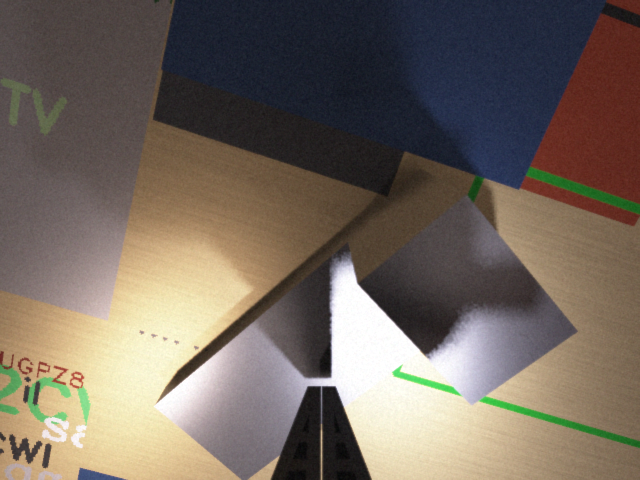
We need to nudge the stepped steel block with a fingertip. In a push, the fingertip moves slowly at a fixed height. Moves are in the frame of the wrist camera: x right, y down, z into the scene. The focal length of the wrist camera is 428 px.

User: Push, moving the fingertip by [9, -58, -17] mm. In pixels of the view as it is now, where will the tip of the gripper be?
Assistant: [355, 208]

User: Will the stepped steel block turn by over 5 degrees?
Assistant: Yes.
